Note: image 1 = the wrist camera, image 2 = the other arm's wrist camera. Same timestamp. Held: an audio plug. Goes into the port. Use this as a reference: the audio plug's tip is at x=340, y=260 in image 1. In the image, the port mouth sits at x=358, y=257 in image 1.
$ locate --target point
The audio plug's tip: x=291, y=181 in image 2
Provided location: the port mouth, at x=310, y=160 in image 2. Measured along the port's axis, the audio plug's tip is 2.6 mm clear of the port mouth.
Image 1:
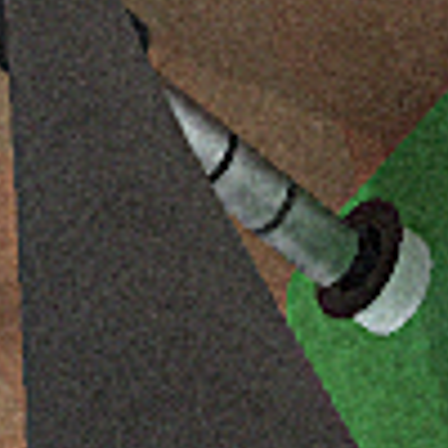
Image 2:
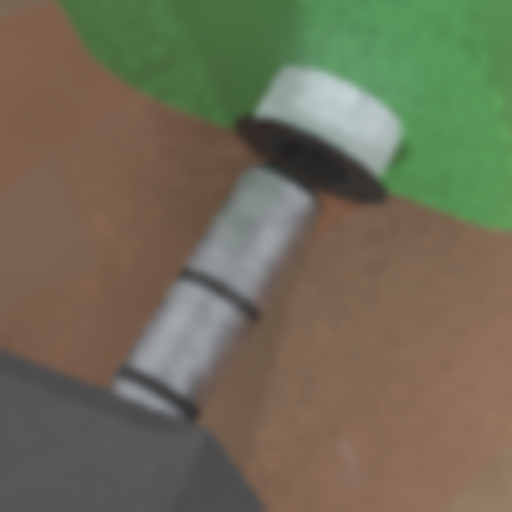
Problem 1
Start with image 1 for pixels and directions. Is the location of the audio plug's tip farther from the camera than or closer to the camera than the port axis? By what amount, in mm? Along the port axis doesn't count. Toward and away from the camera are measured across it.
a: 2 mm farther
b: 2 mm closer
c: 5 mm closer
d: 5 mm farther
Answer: b
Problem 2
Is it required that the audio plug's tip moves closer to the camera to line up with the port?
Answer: no
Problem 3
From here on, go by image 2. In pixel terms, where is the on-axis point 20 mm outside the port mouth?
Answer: x=171, y=417
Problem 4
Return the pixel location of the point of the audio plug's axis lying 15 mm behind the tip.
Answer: x=173, y=370
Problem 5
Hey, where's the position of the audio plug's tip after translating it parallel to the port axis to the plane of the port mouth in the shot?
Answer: x=308, y=149
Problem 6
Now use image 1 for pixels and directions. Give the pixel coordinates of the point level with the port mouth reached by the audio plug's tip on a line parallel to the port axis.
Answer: x=361, y=275
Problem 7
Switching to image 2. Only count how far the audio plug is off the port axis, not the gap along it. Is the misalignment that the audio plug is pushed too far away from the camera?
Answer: No
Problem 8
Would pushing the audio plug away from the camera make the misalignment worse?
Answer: No
